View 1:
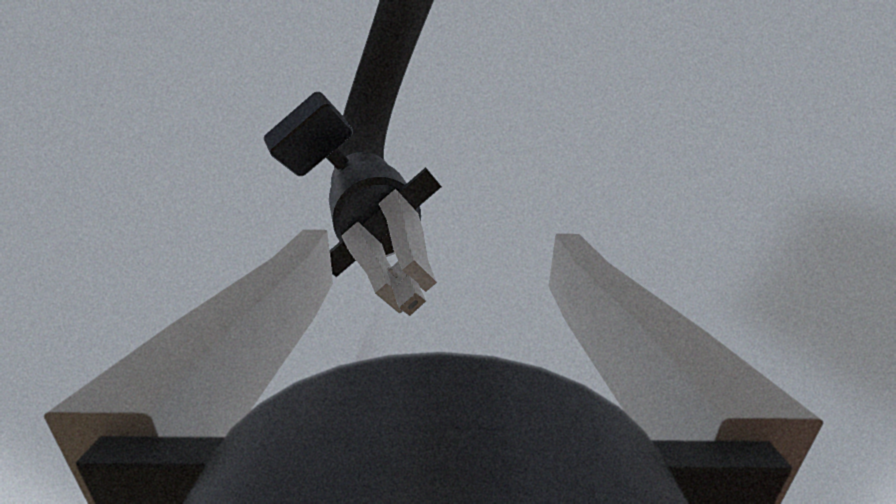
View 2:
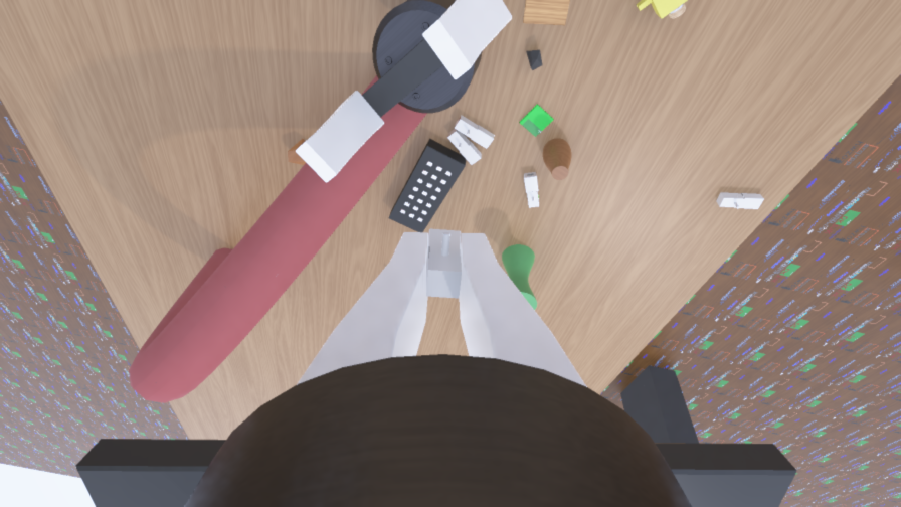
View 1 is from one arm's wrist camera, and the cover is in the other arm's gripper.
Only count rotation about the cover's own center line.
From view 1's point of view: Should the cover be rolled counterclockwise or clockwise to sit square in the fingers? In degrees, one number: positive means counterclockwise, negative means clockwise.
-3.3
